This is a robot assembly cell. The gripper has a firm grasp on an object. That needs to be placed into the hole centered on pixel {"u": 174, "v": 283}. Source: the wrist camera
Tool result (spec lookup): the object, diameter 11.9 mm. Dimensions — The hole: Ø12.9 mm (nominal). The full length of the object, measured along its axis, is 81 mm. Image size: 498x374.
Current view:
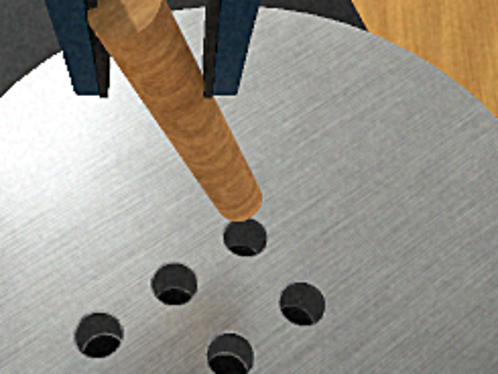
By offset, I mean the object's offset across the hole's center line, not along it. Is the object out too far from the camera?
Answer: Yes
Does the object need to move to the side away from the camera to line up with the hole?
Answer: No
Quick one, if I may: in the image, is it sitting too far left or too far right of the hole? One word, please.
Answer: right
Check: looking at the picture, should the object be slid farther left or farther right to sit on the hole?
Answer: Farther left
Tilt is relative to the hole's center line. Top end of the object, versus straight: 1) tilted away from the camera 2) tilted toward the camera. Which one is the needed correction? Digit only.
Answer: 1
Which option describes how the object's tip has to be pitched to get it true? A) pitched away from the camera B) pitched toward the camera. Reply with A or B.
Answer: B
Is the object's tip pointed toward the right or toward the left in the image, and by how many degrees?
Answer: Toward the right, 16°
